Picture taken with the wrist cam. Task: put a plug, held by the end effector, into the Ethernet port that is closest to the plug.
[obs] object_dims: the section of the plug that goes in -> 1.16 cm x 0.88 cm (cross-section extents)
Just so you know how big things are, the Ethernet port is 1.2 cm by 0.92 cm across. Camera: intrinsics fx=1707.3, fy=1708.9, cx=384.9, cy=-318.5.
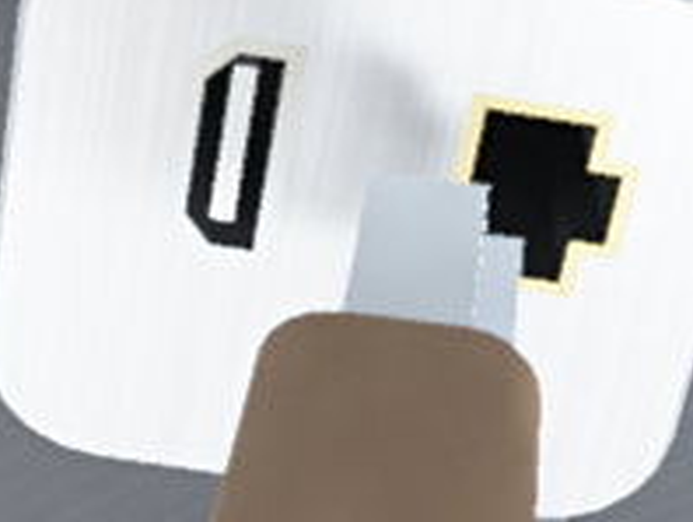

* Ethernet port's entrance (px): (523, 197)
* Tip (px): (423, 261)
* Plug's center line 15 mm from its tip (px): (392, 461)
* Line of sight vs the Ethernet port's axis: 37°
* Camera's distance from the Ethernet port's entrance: 10.9 cm
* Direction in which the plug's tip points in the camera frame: [0.12, -0.33, 0.94]
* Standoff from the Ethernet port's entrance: 7.2 mm
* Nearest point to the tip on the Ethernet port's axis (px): (530, 277)
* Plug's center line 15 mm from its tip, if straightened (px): (423, 467)
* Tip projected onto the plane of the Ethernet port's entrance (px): (423, 182)
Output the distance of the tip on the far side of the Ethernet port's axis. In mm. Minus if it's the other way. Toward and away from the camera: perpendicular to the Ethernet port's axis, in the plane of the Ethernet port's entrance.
-1.3
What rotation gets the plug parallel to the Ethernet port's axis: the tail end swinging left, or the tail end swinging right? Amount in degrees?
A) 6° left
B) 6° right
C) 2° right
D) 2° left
B
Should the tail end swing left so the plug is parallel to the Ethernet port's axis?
No
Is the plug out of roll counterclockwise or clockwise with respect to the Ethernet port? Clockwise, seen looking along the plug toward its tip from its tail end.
Counterclockwise
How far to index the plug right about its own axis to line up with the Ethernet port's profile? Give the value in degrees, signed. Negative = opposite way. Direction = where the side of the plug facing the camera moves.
7
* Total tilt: 6°
